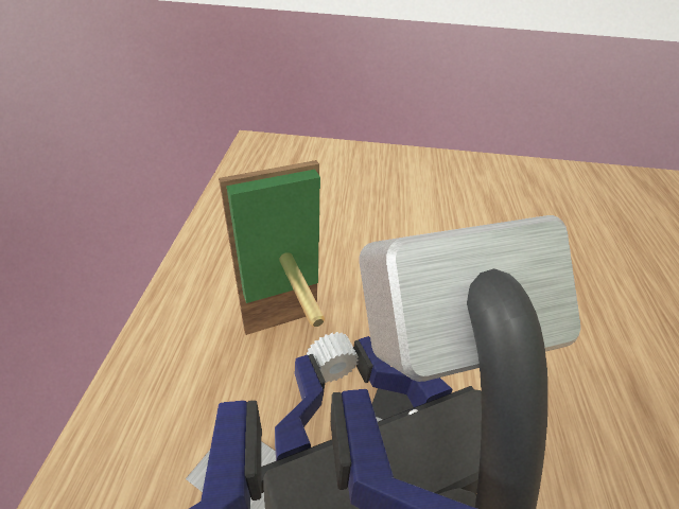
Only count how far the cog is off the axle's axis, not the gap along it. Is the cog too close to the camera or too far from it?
Too far
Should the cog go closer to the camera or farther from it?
Closer
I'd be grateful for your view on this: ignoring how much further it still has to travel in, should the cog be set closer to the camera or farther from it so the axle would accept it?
closer
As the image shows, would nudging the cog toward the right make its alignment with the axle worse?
No
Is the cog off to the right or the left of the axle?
It's off to the left.
